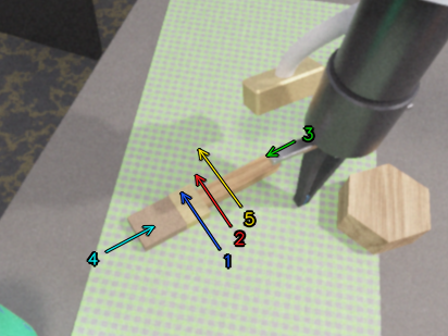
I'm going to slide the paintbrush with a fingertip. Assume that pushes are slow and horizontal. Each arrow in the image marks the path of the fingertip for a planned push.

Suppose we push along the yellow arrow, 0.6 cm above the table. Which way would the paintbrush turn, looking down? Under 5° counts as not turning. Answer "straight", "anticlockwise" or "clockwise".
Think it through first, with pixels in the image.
The push goes from (241, 206) to (199, 149).
In the image, it goes mostly up.
The center of mass is at (200, 200).
The push's line passes right of the center of mass.
Pushing up, right of the center of mass, turns it counterclockwise.
Answer: anticlockwise
